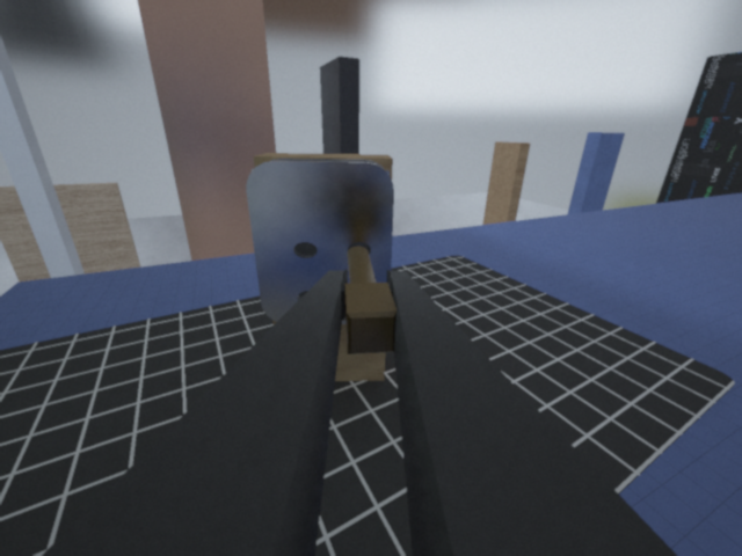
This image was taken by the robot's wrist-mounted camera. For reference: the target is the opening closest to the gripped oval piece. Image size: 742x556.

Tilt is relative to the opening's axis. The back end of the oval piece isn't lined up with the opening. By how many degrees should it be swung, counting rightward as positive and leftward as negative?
-4°
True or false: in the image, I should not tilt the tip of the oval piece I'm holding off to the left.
True
